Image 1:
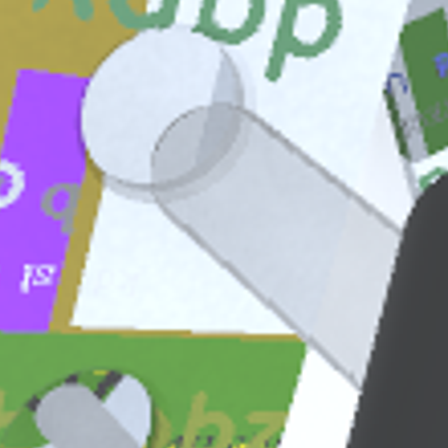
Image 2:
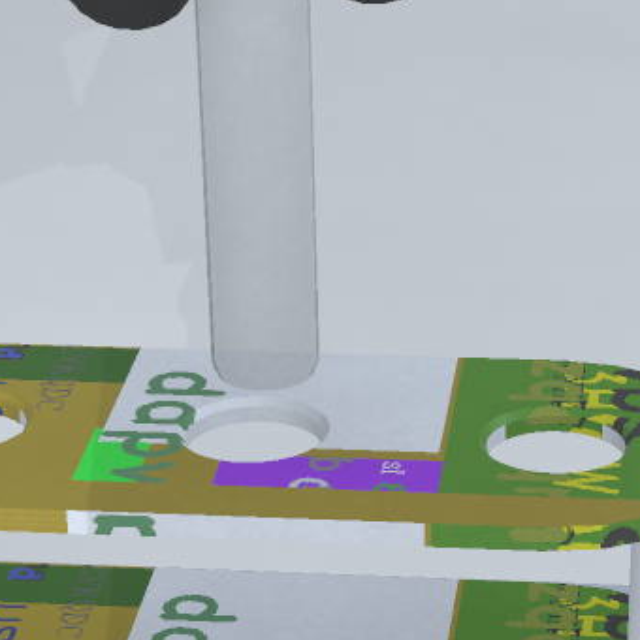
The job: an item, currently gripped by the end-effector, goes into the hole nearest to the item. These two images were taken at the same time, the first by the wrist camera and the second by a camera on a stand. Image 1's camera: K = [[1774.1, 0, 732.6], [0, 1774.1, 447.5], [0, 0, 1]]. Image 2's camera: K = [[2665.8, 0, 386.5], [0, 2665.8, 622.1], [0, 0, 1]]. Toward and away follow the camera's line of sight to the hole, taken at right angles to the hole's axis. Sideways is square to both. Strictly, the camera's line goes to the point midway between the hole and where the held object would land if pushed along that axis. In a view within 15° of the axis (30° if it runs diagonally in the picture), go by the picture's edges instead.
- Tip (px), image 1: (207,162)
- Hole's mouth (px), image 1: (169,115)
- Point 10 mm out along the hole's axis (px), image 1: (244,178)
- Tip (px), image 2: (265,370)
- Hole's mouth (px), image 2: (253,428)
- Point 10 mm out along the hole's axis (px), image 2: (248,310)
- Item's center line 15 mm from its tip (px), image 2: (259,186)
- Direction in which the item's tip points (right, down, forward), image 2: [0.01, 0.87, 0.49]
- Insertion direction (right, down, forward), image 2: [0.01, 0.87, 0.49]
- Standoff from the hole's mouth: 4.8 mm
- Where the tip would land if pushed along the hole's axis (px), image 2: (268,426)
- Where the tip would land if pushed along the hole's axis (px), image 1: (173,133)
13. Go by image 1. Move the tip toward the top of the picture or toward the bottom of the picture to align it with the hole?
Up
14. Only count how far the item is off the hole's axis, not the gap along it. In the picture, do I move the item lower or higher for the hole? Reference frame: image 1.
Move it higher in the picture.
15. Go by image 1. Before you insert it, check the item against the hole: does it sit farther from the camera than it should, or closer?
Farther
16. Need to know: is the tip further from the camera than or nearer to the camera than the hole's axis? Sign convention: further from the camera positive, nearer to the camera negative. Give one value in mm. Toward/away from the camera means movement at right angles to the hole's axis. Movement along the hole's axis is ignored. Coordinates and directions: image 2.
0.3
